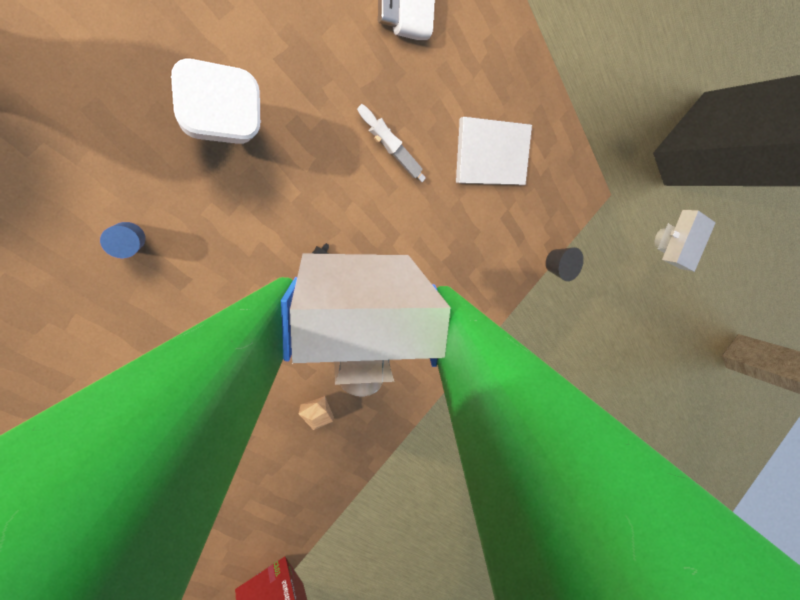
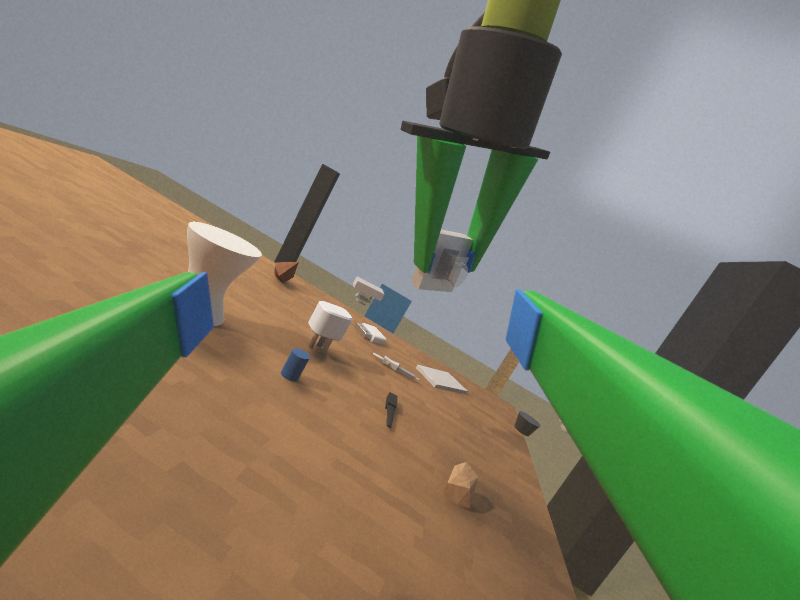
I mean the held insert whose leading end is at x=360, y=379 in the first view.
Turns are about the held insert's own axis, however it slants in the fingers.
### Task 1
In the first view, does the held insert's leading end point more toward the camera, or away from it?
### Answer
away

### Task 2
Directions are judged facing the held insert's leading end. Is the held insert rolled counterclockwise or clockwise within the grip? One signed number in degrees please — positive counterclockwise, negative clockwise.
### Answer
-7.3
